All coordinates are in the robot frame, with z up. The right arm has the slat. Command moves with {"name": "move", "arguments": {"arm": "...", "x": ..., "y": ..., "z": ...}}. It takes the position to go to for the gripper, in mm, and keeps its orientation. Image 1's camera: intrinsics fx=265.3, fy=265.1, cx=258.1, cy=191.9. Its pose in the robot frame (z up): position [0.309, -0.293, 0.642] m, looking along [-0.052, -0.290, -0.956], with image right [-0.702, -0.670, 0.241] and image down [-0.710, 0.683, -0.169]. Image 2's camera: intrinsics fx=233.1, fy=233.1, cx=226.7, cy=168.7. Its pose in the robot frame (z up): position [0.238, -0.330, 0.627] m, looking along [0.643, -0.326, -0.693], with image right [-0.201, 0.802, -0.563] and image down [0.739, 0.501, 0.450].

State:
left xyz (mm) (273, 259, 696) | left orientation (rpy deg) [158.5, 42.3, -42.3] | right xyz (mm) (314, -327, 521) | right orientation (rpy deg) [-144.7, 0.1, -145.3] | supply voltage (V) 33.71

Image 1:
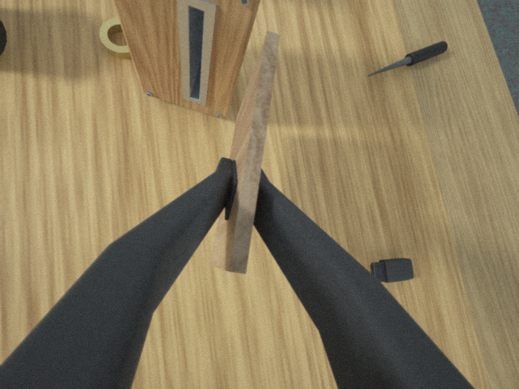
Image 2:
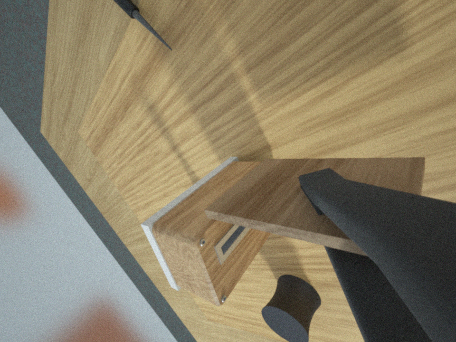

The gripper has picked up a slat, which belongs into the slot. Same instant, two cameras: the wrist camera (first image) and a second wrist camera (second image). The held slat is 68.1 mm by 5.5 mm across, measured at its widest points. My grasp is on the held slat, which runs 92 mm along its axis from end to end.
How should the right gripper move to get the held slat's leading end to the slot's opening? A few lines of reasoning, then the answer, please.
Now at (314, -327, 521)
Move by (27, 14, -4)
x: 314 + 27 = 341
y: -327 + 14 = -313
z: 521 - 4 = 517
Answer: {"name": "move", "arguments": {"arm": "right", "x": 341, "y": -313, "z": 517}}
